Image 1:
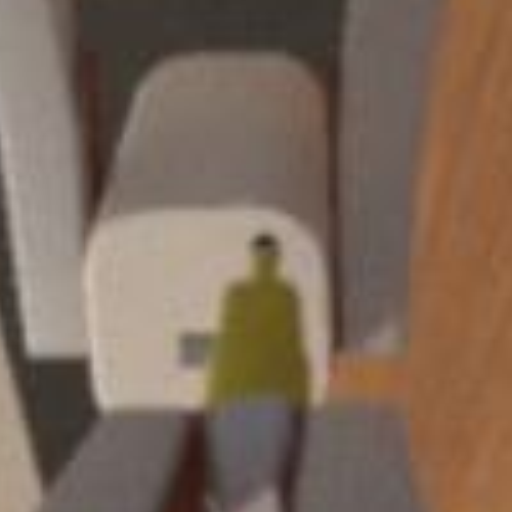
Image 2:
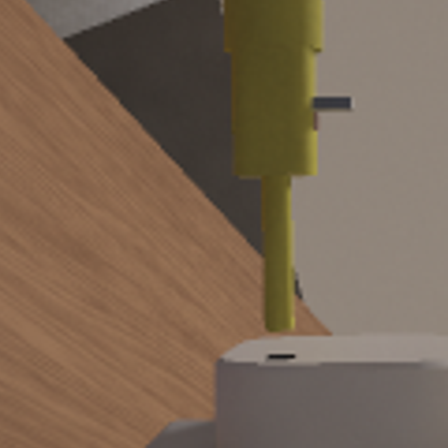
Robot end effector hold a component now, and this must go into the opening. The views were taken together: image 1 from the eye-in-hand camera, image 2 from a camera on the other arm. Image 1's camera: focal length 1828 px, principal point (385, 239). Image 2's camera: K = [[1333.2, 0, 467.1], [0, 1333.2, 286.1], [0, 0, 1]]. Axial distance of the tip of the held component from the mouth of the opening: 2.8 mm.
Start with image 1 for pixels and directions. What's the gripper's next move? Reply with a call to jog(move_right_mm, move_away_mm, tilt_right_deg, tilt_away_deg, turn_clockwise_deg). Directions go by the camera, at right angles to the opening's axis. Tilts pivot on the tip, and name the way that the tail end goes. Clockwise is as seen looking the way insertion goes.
jog(0.0, 0.0, 0, 0, 0)

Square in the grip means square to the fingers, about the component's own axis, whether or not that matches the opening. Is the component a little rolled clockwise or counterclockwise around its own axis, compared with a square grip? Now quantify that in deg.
Hard to tell from this view: probably between 10° clockwise and 21° counterclockwise. I'd look again from closer, or from another side.

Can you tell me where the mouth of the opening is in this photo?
(265, 254)

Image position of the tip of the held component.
(265, 263)

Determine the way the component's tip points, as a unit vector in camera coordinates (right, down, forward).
[-0.04, -0.35, 0.94]

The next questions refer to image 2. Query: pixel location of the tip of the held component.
(279, 329)

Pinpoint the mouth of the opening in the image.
(279, 357)

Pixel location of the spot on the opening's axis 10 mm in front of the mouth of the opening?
(277, 256)

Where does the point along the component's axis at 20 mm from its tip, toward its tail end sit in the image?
(275, 125)

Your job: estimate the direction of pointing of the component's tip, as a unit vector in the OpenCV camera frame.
[0.01, 1.00, 0.06]

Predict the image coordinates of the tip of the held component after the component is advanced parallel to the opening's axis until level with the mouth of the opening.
(279, 357)

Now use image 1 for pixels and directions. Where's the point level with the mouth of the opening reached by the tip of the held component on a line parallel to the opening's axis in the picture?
(265, 254)

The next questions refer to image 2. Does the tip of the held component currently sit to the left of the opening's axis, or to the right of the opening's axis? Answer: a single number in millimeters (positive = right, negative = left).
0
